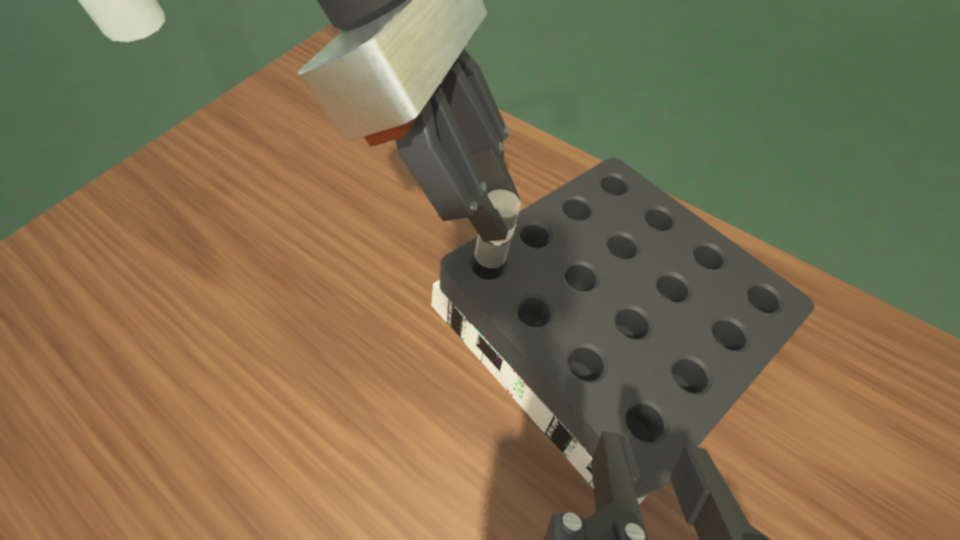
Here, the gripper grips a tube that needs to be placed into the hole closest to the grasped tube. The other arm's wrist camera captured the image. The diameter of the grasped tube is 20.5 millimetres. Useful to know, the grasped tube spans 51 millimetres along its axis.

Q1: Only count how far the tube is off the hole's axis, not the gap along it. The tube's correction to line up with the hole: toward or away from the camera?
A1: Toward
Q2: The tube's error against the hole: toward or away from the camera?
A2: Away
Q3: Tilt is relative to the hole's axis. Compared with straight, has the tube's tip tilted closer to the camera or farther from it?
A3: Farther from the camera.
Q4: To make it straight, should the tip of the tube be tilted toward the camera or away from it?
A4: The tip should be tilted 3° toward the camera.
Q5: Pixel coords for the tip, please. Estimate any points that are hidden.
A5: [490, 255]
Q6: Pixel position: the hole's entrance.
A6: [488, 264]
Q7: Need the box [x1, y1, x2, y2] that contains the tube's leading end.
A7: [476, 244, 504, 267]
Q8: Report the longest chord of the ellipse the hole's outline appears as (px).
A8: 33
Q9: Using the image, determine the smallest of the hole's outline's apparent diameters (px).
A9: 26
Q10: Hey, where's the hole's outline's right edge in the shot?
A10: [504, 267]
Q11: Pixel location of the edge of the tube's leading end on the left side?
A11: [476, 252]
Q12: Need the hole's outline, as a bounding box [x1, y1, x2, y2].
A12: [472, 252, 504, 278]
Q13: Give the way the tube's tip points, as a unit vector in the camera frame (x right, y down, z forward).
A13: [-0.12, 0.54, 0.83]
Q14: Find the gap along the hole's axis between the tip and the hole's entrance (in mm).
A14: 7.1
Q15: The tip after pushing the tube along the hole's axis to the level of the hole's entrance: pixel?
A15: [489, 262]
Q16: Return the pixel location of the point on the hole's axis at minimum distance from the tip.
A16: [489, 258]
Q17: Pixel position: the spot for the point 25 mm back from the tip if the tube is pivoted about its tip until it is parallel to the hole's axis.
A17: [494, 230]
